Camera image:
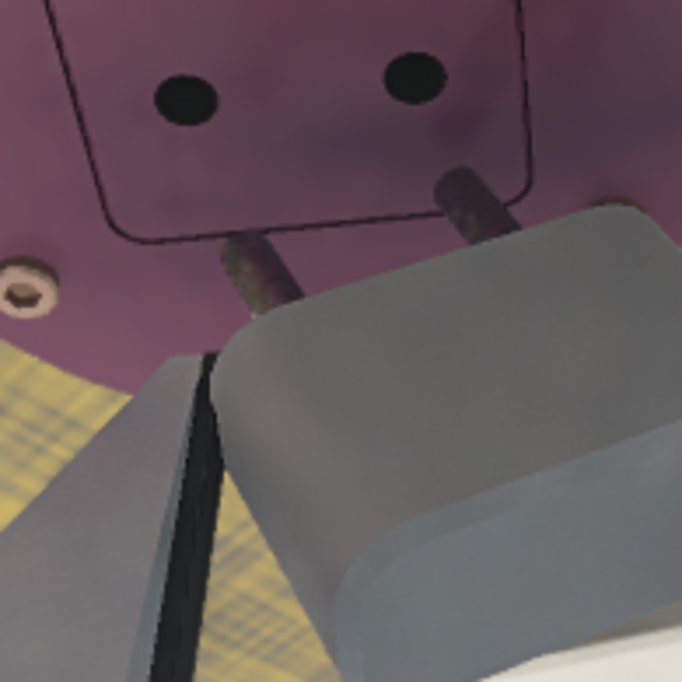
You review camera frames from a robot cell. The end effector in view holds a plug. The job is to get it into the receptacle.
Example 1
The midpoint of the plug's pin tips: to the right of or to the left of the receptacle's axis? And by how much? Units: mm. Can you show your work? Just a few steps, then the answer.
Tip at (350, 216), receptacle at (300, 89)
Gap along the axis ≈ 7.1 mm
Pushed straight in, it lands at (349, 164)
Its miss has a component of 47.8 px to the right
Scale that way ≈ 11.91 px/mm
Offset = 47.8 / 11.91 = 4.0 mm
Final answer: Right, 4.0 mm
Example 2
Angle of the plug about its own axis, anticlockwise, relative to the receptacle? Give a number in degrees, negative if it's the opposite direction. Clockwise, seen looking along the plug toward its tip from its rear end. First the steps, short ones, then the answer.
Across its tip, its midline runs from (218, 256) to (475, 179)
Matched to the receptacle, that would run from (219, 263) to (475, 172)
So it's rolled about 4° clockwise
Final answer: -4
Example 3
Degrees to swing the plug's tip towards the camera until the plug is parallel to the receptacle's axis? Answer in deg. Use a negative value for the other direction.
5
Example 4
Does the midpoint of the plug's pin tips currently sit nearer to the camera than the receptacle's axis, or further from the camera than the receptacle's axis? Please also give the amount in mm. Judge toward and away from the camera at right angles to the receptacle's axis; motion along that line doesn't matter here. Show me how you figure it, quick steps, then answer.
Tip at (350, 216), receptacle at (300, 89)
Gap along the axis ≈ 7.1 mm
Pushed straight in, it lands at (349, 164)
Its miss has a component of 74.4 px further from the camera
Scale that way ≈ 9.53 px/mm
Offset = 74.4 / 9.53 = 7.8 mm
Final answer: Further, 7.8 mm
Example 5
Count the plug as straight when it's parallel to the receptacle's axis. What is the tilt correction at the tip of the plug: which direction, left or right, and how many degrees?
Right, 22°
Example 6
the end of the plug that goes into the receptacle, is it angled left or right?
left
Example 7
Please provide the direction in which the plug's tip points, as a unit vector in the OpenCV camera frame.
[-0.45, -0.57, 0.69]
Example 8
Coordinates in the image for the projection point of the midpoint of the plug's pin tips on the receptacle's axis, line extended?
(300, 141)
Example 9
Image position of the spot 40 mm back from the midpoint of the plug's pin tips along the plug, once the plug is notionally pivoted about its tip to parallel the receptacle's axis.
(359, 596)
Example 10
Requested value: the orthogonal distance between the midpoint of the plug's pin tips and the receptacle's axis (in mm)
8.8 mm
